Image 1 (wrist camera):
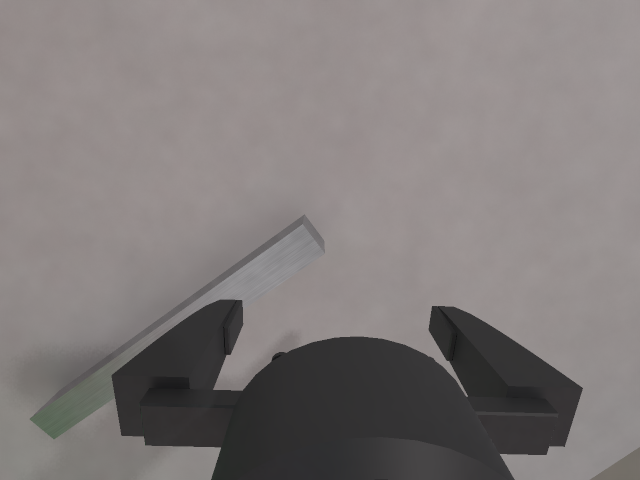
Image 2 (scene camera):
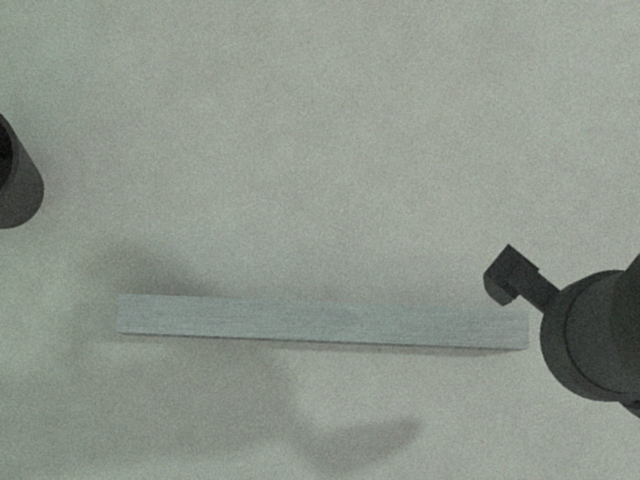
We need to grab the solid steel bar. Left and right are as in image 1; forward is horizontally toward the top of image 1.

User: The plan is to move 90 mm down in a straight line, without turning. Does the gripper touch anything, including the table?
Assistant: Yes.
